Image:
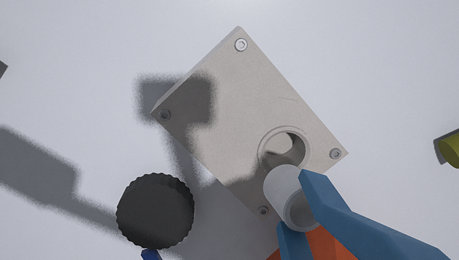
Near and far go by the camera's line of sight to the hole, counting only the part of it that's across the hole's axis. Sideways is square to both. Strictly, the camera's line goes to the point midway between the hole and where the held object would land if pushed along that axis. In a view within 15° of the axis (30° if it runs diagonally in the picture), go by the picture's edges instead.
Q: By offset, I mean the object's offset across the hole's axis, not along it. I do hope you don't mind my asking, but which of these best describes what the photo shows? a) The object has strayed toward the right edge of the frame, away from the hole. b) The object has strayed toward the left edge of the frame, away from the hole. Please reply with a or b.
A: b

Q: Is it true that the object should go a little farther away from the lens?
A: No

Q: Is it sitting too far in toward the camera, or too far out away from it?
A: Too far out away from it

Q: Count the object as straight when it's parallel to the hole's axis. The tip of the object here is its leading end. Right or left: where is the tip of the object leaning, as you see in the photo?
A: left
